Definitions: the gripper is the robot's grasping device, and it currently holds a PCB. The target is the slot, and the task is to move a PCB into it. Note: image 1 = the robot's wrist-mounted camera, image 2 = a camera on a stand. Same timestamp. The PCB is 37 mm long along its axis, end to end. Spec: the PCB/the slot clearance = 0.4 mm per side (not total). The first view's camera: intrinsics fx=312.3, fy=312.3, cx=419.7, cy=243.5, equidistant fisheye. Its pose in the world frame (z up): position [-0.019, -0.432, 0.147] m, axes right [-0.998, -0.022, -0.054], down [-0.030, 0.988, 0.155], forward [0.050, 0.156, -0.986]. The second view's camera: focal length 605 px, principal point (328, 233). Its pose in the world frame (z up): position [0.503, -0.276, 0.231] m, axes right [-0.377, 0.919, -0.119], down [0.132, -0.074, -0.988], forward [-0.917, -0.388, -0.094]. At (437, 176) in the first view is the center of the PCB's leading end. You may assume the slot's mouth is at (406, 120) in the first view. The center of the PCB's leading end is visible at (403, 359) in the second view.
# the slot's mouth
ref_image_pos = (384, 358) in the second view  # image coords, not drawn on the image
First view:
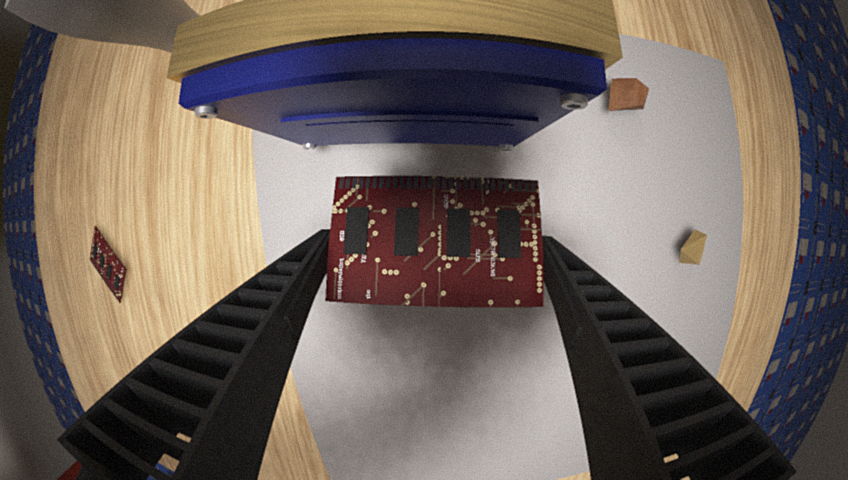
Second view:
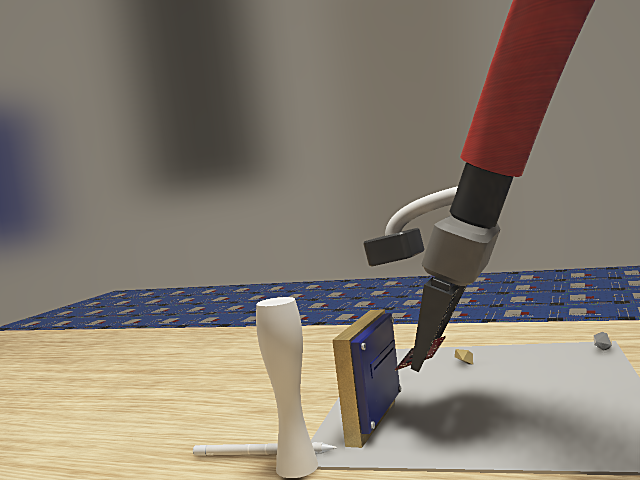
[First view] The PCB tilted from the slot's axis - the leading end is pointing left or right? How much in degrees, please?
1° right
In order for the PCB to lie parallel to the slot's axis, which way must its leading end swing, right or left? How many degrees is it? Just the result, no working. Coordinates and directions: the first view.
1° left
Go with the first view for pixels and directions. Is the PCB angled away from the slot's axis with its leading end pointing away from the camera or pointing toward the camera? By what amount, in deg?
20° away
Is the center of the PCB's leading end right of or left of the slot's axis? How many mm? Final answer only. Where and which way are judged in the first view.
9.0 mm right
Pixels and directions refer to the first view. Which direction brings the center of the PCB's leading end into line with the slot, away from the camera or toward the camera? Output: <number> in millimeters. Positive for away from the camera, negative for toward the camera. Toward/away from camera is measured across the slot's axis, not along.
-3.2
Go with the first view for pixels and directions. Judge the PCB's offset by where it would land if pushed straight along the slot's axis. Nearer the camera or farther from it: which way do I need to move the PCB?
Nearer the camera.
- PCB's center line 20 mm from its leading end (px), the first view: (435, 245)
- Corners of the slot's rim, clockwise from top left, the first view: (305, 124), (513, 124), (511, 125), (308, 125)
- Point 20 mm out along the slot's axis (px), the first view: (404, 190)
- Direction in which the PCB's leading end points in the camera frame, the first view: [0.03, -0.98, 0.19]
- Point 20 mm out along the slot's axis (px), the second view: (405, 358)
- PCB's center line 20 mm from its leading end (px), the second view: (422, 352)
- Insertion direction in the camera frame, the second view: [-0.92, 0.07, 0.39]
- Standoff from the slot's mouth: 15.7 mm
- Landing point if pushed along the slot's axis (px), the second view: (387, 359)
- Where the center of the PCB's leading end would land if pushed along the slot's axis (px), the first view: (438, 123)
